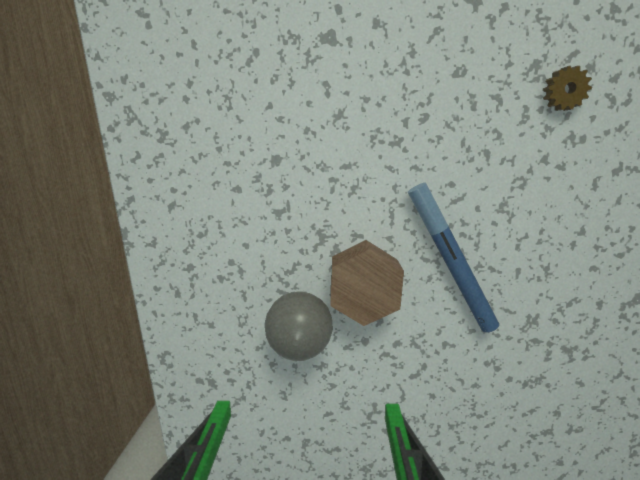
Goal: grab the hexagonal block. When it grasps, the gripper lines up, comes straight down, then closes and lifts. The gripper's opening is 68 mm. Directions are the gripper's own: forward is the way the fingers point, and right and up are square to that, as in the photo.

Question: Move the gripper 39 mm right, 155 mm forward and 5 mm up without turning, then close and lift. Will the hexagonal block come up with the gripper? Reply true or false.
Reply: true

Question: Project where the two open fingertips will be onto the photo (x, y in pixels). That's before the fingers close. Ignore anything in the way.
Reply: (324, 279) and (406, 279)

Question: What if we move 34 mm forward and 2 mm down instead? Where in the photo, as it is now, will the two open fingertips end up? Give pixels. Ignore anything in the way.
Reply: (247, 368) and (375, 370)

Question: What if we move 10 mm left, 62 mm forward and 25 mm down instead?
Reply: (242, 376) and (352, 378)

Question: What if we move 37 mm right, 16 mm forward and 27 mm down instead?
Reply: (316, 434) and (453, 437)

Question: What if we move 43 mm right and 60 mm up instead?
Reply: (328, 282) and (499, 284)
